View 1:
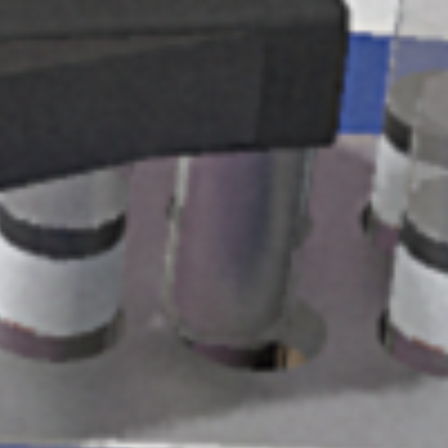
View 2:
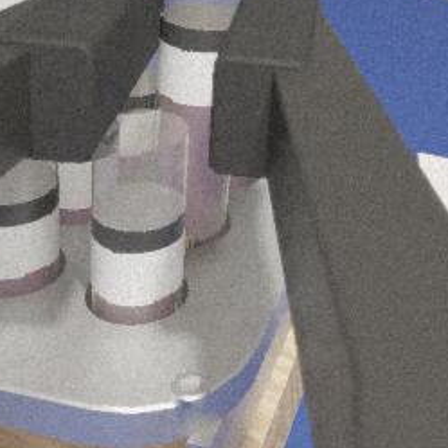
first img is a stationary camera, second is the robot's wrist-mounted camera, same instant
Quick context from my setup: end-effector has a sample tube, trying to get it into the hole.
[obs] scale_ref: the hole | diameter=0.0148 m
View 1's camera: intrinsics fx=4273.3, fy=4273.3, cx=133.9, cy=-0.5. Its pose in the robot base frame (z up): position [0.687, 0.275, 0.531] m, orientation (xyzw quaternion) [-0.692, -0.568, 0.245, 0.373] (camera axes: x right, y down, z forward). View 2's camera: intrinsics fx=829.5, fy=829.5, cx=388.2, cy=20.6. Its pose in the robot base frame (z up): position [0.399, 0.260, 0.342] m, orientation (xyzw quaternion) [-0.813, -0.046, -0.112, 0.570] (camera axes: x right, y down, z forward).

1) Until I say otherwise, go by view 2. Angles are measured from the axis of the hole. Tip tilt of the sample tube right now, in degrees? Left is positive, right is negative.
+2.3°
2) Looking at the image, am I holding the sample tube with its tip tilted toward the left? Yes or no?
Yes
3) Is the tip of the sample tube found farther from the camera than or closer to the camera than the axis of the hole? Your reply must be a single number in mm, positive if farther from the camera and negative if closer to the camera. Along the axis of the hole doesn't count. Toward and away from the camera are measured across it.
-3
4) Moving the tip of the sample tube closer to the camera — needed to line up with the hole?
no
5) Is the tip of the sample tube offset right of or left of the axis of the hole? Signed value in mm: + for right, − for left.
0
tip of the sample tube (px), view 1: (225, 315)
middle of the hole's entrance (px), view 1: (252, 327)
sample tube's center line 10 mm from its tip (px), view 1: (237, 231)
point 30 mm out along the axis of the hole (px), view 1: (282, 64)
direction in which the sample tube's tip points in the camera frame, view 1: [-0.10, 0.84, 0.53]
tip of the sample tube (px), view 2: (185, 222)
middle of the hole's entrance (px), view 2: (187, 222)
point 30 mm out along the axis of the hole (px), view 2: (195, 59)
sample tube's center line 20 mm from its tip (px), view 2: (195, 113)
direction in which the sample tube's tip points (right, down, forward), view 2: [-0.15, 0.94, 0.30]
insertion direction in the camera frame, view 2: [-0.12, 0.94, 0.31]
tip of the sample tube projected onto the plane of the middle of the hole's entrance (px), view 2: (185, 232)
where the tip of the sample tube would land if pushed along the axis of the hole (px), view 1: (224, 330)
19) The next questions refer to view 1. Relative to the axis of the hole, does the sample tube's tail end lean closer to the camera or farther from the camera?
closer
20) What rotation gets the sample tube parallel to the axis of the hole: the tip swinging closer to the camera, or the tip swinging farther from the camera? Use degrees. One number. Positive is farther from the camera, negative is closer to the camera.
-1.8
